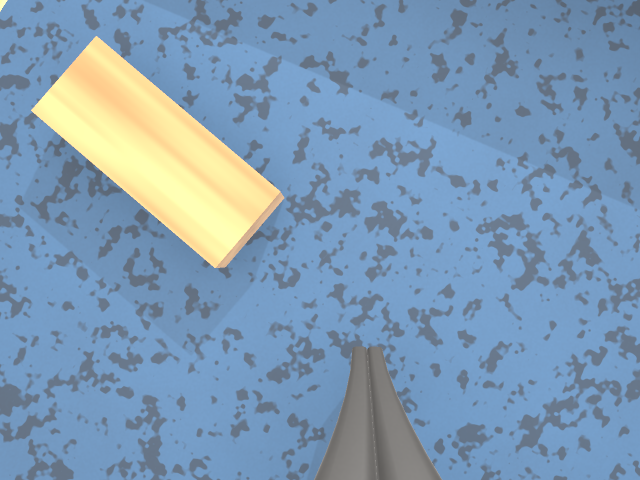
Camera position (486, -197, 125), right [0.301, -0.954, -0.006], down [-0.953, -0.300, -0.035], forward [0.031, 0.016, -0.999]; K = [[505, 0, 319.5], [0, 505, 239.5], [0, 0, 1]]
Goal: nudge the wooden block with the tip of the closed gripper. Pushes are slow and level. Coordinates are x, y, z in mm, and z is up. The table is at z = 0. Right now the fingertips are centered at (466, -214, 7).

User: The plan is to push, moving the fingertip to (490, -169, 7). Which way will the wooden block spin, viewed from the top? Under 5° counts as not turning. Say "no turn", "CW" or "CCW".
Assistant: no turn

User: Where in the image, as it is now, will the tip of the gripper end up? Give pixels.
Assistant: (215, 206)
